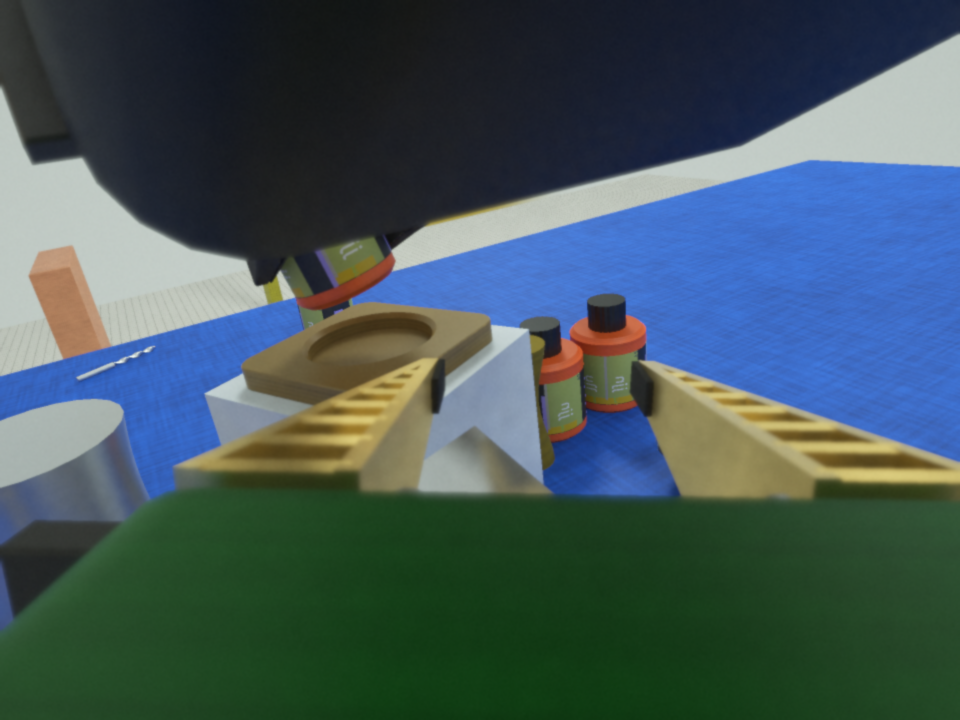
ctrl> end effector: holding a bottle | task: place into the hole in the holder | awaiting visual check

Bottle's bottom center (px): (351, 287)
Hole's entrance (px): (369, 336)
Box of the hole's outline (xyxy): [307, 313, 431, 363]
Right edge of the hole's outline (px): (430, 324)
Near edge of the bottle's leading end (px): (352, 298)
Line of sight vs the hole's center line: 69.4°
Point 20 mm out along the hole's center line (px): (357, 275)
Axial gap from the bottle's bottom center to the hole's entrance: 14 mm
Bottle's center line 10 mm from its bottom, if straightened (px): (344, 256)

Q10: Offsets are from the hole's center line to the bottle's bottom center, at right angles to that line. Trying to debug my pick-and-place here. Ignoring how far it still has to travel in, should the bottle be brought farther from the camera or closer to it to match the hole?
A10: Closer

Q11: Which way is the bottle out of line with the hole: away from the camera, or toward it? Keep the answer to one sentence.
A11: It is out of line away from the camera.

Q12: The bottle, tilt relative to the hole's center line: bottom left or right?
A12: Right

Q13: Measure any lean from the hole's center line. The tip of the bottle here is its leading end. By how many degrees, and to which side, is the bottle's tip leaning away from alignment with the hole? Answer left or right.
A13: 15.3 degrees, right
